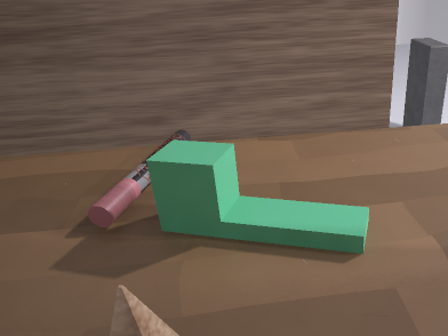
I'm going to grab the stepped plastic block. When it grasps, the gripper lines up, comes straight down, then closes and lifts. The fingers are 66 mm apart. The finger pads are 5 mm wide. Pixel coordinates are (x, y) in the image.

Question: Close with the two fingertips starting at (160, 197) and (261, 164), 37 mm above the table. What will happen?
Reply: It slips out as the fingers close.
